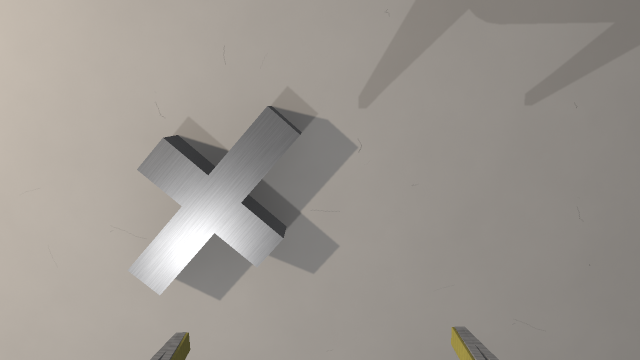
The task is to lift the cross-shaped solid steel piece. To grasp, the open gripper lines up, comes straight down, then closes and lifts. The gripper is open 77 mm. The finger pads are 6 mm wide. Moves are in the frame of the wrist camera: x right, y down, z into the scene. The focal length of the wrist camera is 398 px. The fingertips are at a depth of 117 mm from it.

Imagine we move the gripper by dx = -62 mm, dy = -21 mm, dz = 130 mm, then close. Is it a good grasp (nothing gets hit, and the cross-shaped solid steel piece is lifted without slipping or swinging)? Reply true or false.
true
